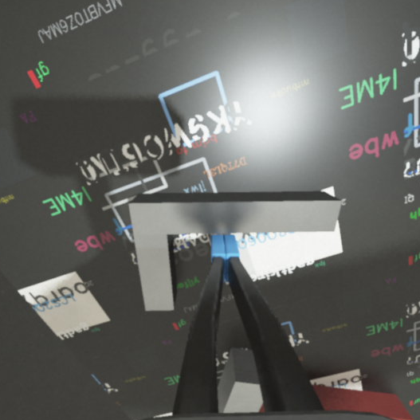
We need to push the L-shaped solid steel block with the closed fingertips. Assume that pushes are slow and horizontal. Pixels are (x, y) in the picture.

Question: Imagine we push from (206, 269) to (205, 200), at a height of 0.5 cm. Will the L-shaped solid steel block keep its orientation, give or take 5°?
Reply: Yes
